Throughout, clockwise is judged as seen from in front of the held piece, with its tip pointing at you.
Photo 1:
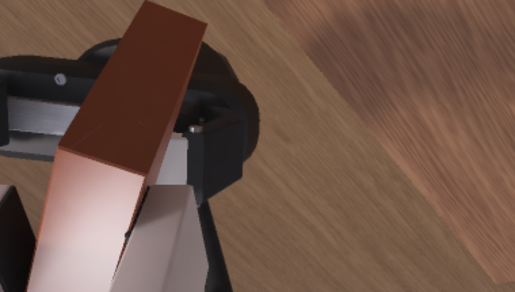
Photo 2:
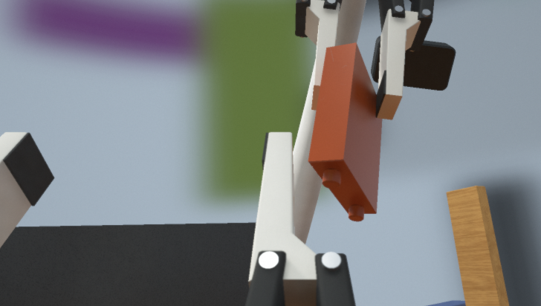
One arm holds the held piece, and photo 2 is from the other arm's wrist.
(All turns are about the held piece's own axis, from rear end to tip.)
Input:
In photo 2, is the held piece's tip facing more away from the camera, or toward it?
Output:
toward
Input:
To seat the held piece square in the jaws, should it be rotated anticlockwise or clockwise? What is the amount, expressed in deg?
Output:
24° clockwise
